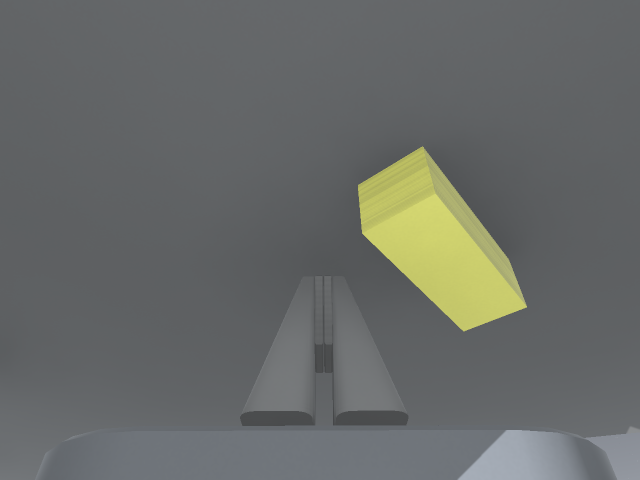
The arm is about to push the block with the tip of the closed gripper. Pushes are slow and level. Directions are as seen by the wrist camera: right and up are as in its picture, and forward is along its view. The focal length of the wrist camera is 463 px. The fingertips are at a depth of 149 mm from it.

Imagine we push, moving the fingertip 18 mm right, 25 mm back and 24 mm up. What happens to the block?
It slides, and turns clockwise by about 30° (seen from above).

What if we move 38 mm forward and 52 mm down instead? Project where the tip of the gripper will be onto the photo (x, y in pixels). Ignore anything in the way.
(322, 410)
